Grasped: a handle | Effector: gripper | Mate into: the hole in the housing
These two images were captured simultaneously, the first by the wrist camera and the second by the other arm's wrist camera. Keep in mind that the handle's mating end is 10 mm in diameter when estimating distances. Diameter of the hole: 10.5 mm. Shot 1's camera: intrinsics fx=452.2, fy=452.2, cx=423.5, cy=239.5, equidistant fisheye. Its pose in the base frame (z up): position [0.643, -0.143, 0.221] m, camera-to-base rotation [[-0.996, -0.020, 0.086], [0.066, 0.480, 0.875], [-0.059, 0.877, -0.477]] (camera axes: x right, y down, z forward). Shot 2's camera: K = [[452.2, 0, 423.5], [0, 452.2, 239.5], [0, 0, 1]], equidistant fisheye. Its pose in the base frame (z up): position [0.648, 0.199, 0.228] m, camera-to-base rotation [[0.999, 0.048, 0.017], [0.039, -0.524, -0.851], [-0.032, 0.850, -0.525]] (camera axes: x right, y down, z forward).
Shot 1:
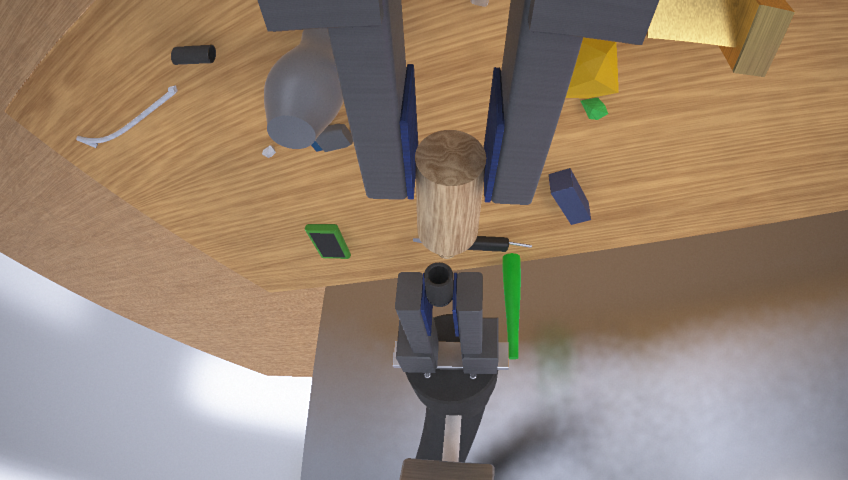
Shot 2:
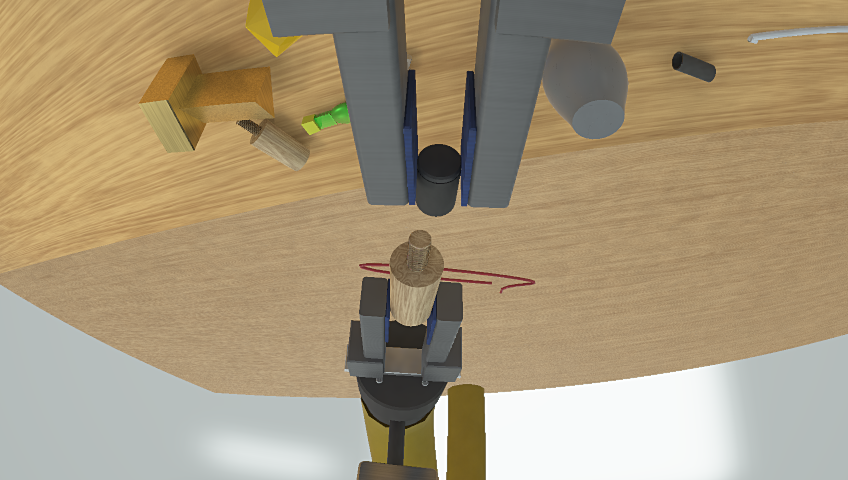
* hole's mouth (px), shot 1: (438,274)
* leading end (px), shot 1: (446,249)
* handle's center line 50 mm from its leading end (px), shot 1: (449,188)
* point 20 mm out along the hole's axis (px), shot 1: (437,253)
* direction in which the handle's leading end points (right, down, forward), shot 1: [0.02, 0.45, 0.89]
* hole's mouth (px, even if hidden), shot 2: (435,200)
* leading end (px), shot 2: (420,238)
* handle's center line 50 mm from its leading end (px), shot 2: (412,292)
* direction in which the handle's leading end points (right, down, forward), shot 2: [0.08, -0.55, -0.83]
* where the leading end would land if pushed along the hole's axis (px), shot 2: (422,204)
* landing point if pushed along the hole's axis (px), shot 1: (447,278)
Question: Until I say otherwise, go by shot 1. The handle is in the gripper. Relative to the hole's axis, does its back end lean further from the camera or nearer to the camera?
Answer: nearer
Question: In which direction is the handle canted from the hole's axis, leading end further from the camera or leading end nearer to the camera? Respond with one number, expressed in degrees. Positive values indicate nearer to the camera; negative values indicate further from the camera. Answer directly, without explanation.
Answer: -6
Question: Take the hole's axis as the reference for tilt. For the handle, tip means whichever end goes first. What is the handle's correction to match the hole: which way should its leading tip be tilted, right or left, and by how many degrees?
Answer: Right, 2 degrees
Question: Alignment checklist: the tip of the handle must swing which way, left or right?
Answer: right
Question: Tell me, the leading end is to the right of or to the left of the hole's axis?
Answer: right
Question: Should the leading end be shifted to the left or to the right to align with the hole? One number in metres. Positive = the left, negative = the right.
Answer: 0.0045
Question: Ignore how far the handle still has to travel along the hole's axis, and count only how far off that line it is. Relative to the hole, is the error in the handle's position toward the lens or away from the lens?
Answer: Toward the lens
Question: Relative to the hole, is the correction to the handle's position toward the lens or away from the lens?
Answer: Away from the lens
